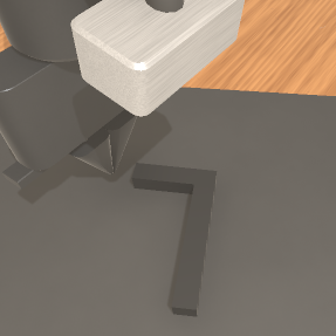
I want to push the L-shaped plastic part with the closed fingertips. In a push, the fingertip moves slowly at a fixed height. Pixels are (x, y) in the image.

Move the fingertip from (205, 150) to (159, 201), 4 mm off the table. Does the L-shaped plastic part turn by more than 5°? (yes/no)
yes
